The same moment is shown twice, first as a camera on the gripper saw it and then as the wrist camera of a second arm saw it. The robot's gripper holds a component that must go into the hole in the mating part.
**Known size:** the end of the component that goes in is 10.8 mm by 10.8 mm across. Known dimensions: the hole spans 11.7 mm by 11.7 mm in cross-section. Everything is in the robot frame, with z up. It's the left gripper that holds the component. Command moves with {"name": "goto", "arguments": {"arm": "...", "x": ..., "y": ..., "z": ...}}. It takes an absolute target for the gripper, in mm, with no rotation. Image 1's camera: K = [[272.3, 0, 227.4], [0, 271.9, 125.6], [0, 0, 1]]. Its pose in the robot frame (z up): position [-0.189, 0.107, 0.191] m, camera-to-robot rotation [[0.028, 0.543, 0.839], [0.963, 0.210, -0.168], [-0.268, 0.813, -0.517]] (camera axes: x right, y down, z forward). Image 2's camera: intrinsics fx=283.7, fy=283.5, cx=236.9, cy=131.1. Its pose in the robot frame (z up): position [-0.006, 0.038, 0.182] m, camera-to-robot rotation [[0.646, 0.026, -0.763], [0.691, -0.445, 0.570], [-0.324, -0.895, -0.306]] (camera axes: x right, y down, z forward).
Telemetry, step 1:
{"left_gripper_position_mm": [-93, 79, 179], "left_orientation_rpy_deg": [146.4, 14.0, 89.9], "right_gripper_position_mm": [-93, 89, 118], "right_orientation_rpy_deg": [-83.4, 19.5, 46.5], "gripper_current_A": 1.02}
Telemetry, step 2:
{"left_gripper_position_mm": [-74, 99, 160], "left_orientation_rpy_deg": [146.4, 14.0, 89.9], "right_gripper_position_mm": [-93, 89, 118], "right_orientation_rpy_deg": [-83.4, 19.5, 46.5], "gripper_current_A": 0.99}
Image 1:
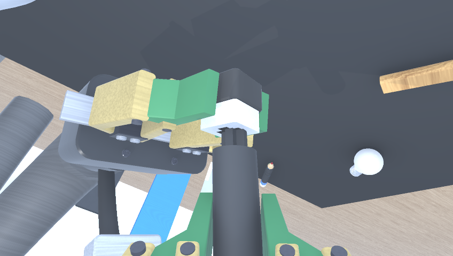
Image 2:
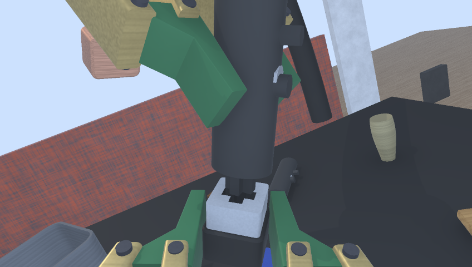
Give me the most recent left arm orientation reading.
[146.4, 14.0, 89.9]
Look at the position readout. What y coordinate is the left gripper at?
99
